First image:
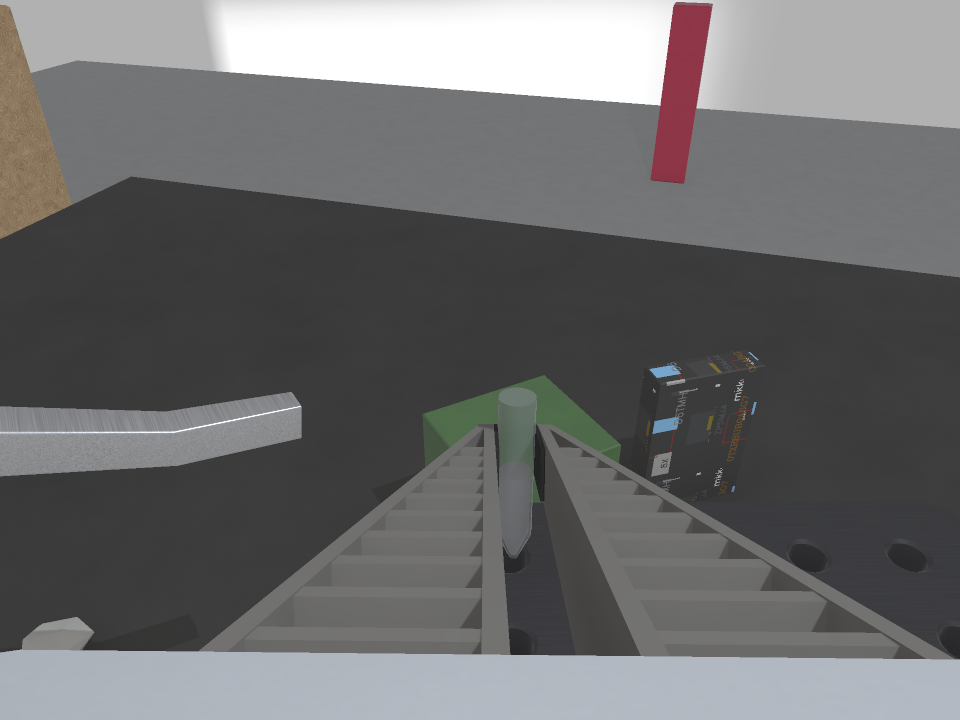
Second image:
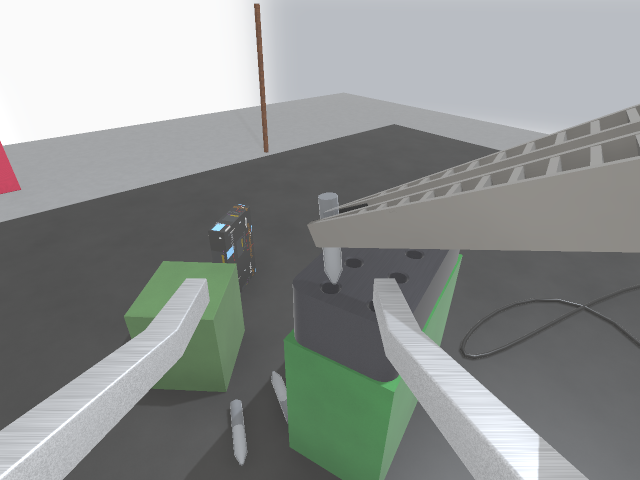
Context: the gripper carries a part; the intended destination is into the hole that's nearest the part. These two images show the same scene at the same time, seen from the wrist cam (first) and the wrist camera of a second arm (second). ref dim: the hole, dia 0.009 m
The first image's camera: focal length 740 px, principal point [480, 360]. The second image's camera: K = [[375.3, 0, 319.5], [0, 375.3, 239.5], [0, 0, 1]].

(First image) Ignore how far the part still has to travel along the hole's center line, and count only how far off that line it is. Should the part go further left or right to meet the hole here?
left
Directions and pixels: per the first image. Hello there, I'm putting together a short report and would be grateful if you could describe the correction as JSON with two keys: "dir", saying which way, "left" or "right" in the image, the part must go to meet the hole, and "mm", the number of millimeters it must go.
{"dir": "left", "mm": 1.1}
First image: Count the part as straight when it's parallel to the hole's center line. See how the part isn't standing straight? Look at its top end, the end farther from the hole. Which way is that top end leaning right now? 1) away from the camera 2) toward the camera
1
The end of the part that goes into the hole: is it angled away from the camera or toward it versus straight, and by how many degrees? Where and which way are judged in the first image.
Toward the camera, 6°
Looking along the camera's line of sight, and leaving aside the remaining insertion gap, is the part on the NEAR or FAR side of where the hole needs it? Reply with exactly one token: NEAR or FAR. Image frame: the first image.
NEAR
